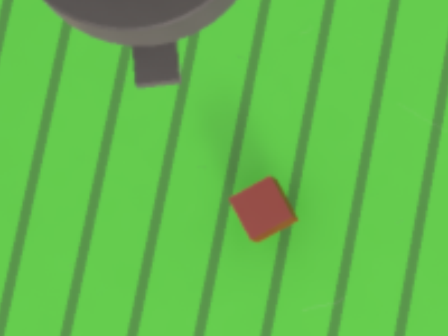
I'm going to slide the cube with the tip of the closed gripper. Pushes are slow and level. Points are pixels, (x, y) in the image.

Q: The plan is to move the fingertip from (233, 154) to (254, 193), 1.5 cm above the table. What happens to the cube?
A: It slides along with almost no turn.
